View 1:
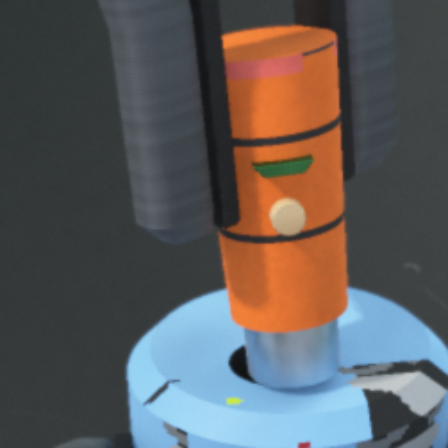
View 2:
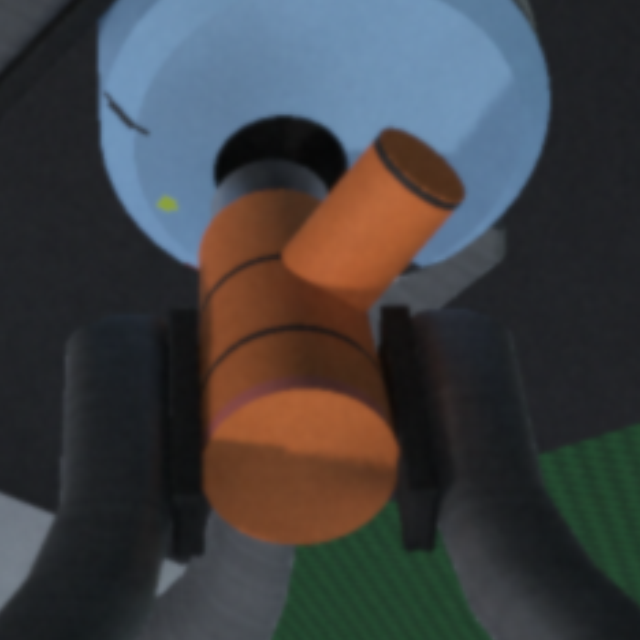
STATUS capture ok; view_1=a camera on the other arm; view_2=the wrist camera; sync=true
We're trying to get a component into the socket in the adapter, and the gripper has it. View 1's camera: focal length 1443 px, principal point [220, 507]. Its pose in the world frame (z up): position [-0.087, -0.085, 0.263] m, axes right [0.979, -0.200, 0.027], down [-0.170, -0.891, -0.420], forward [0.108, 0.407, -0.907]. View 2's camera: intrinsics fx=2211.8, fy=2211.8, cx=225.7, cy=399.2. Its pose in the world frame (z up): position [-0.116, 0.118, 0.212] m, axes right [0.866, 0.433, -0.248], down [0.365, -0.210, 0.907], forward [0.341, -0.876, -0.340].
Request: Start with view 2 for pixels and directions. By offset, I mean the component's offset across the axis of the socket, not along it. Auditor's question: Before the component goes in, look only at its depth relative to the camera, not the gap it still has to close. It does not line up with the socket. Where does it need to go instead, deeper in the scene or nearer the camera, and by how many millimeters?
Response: Nearer the camera, 3.0 mm
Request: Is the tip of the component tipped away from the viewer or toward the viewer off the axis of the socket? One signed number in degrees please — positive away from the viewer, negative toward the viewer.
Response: 7
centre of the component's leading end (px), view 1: [294, 369]
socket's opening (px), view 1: [278, 361]
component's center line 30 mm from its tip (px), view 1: [264, 47]
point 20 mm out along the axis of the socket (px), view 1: [278, 163]
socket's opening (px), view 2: [280, 170]
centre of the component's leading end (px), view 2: [270, 209]
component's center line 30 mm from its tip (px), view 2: [300, 465]
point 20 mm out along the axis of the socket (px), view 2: [303, 357]
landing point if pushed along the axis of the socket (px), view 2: [270, 203]
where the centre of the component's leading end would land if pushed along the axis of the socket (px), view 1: [294, 375]
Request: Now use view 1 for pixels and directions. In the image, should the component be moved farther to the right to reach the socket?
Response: No
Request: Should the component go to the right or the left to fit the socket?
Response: It should go to the left.
